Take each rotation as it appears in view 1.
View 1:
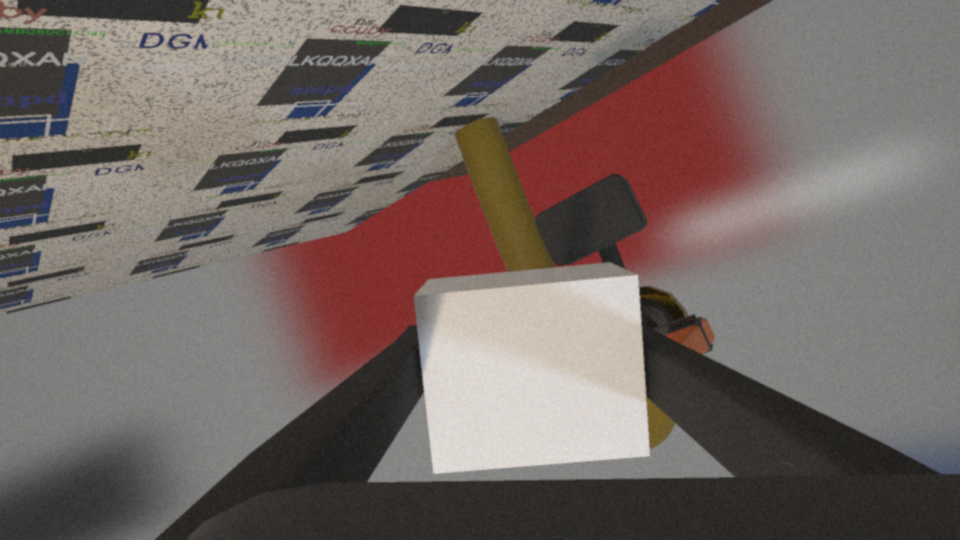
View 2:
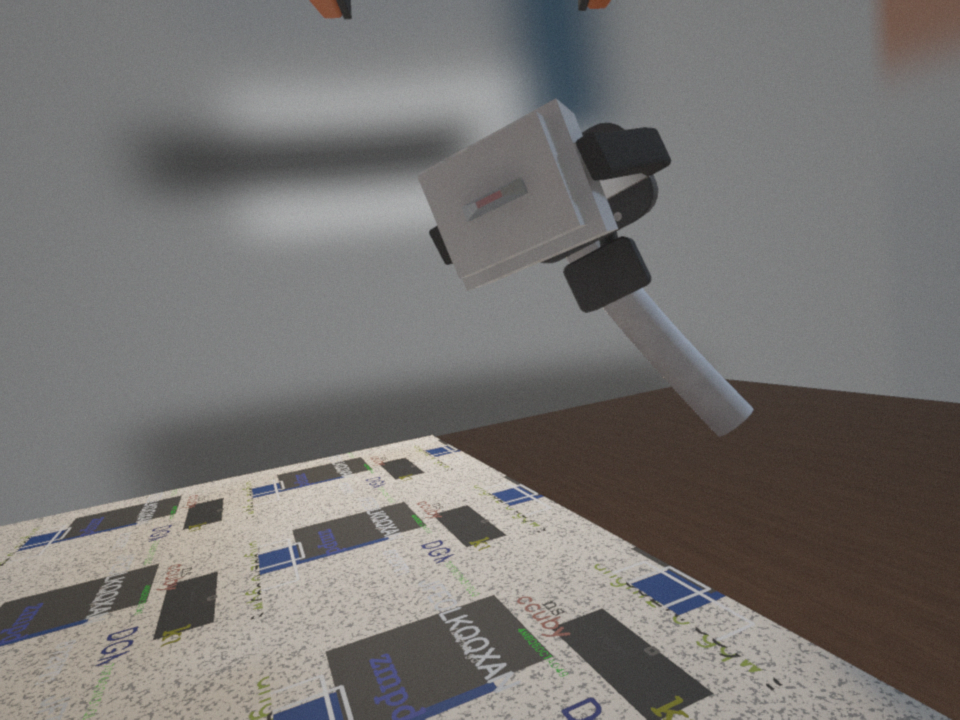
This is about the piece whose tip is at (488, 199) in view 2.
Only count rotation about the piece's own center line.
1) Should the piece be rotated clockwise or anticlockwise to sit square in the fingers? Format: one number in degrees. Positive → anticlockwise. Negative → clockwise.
-5
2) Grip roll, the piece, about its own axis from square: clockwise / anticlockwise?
Anticlockwise
